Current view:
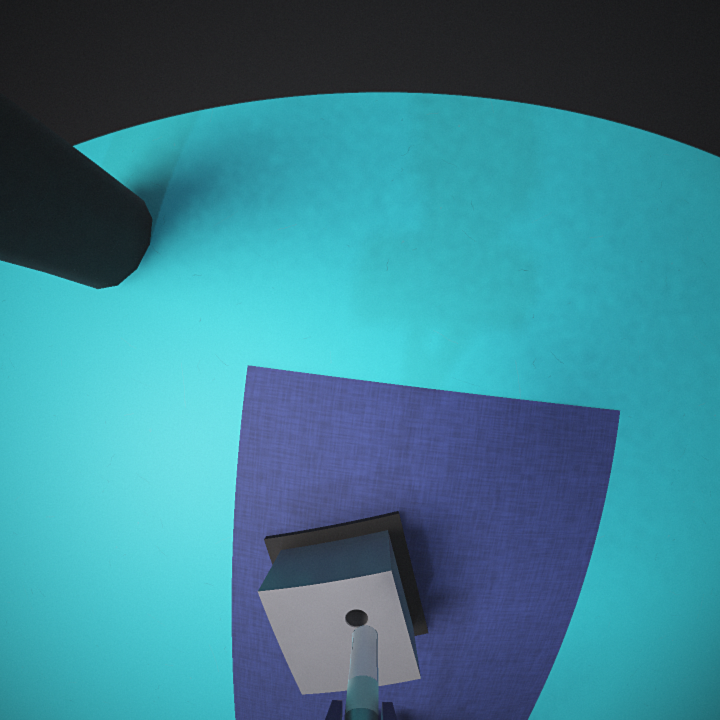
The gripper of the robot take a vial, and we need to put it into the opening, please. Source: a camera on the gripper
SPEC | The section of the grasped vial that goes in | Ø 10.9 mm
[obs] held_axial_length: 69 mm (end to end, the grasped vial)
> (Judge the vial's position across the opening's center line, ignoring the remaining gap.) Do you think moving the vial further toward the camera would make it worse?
Yes
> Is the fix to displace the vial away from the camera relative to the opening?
Yes
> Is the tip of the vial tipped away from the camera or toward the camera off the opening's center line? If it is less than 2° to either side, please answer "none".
none
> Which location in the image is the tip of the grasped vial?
(365, 633)
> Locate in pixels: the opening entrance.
(356, 618)
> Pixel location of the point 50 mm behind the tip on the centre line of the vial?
(361, 715)
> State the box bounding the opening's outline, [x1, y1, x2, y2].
[345, 609, 368, 627]
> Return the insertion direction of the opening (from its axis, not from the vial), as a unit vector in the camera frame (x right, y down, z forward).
[0.02, 0.04, 1.00]
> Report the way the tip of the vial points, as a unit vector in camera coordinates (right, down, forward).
[0.02, 0.04, 1.00]
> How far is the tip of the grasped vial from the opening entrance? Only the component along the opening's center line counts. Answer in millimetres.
34.1 mm
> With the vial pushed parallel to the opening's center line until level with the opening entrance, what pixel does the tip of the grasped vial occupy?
(366, 595)
